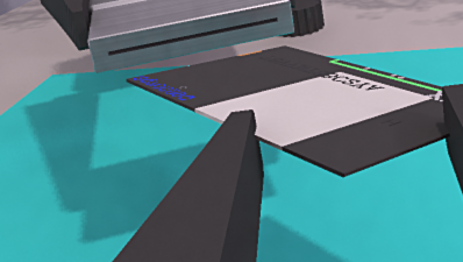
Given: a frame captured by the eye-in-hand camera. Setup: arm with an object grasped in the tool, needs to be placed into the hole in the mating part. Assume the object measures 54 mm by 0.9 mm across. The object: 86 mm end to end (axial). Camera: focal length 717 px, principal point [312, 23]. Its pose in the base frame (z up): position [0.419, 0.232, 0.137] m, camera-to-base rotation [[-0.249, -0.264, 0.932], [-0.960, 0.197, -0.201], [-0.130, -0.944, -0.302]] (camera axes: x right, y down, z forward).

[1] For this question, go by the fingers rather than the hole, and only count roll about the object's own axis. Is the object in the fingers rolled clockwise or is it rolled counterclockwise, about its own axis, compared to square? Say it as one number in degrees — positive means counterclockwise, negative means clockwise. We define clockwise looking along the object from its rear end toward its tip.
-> -8.1
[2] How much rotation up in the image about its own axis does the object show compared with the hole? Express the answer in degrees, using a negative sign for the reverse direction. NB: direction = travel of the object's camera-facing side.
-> 8.8
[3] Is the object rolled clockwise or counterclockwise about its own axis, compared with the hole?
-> clockwise
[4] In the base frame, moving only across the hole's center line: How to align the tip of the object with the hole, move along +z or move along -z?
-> +z
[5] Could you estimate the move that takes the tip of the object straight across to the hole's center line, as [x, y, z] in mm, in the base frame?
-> [0.0, 2.5, 1.9]
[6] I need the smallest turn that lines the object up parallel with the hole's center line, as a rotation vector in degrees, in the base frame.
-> [0, -1, -26]
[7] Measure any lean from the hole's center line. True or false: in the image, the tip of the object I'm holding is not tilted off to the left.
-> False
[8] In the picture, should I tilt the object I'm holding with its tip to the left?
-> No
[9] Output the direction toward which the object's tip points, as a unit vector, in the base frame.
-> [0.90, 0.44, -0.01]
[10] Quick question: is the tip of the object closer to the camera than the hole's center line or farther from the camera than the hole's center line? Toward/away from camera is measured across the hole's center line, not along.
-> farther
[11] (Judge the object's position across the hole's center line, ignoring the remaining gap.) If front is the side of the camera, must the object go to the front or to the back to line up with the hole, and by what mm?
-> To the front, 2.2 mm.
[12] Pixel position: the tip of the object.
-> [211, 62]
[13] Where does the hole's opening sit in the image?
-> [194, 36]
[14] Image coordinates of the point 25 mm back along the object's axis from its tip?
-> [262, 79]
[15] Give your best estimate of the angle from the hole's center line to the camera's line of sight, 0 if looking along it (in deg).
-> 17.5
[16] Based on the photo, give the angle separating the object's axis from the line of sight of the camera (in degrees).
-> 34.4
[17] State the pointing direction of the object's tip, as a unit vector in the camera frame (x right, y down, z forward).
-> [-0.65, -0.14, 0.75]
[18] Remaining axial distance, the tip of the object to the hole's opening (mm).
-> 22.2 mm
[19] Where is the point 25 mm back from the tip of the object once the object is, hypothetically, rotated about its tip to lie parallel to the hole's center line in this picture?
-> [223, 92]
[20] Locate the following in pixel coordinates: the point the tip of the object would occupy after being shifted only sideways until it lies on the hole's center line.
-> [202, 58]
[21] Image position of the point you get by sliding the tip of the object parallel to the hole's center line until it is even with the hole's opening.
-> [203, 40]
